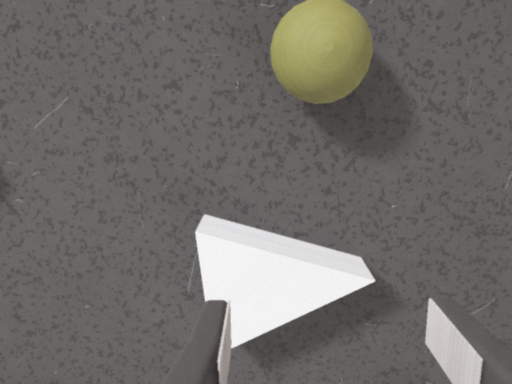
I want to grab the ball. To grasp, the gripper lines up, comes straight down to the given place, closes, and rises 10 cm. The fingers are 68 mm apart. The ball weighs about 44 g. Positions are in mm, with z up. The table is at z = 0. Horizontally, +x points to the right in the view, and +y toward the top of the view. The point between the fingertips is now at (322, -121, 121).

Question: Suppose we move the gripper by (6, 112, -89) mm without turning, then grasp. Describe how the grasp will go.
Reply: It's held firmly, and lifts cleanly.

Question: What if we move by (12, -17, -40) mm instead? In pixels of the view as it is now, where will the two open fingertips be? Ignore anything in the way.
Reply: (263, 310) and (415, 309)

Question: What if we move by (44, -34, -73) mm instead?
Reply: (324, 308) and (452, 307)
